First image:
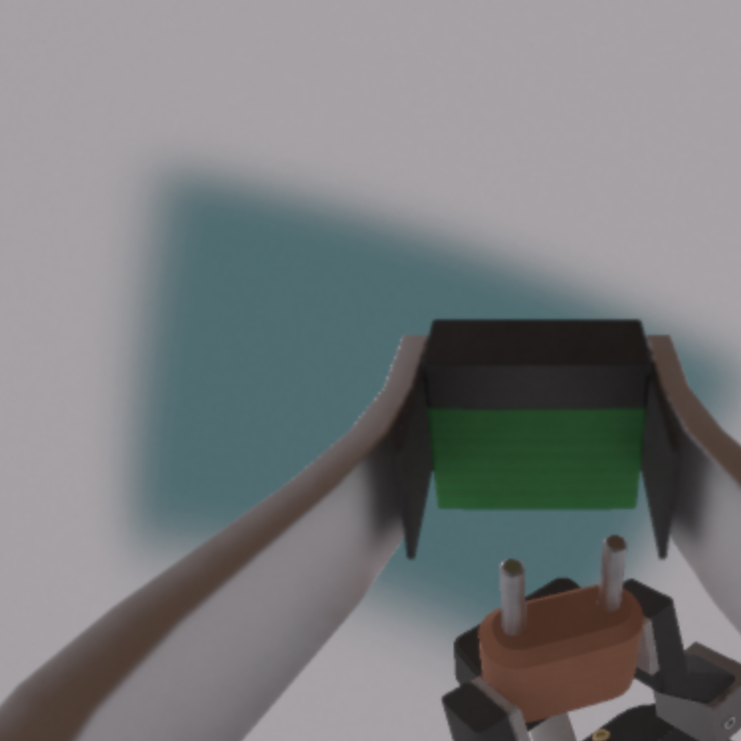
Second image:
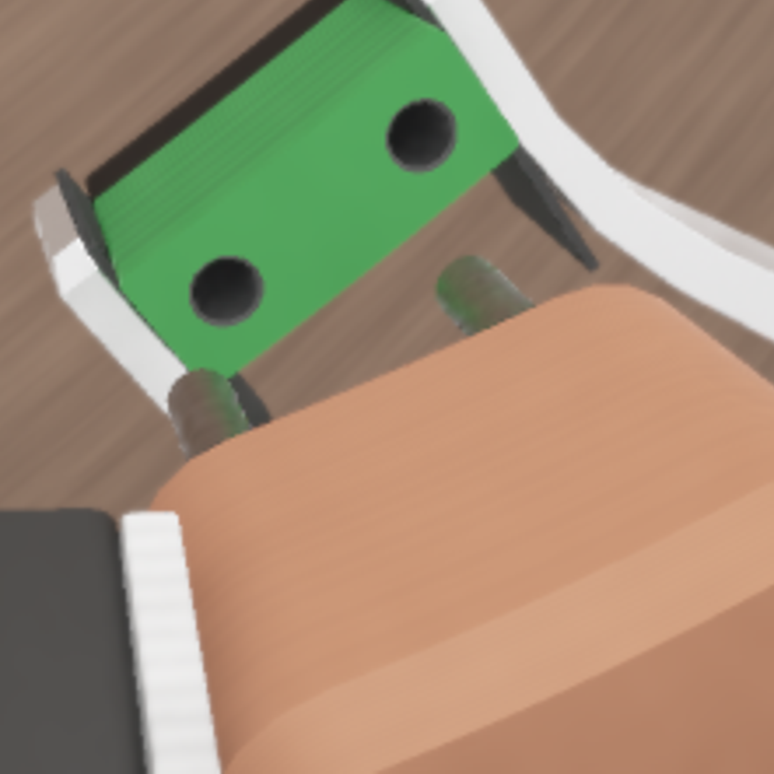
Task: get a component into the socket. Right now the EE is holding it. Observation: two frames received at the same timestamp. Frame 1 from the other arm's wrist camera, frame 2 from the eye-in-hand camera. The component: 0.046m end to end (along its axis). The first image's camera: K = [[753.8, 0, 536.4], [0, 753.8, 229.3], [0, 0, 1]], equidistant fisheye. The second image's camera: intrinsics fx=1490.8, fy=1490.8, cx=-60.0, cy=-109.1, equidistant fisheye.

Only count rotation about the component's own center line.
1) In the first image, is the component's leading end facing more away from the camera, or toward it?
Toward
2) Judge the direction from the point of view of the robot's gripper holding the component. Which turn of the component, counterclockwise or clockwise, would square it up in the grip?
Clockwise
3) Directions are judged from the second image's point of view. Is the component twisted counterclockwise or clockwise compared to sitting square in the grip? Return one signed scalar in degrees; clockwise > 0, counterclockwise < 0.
-22
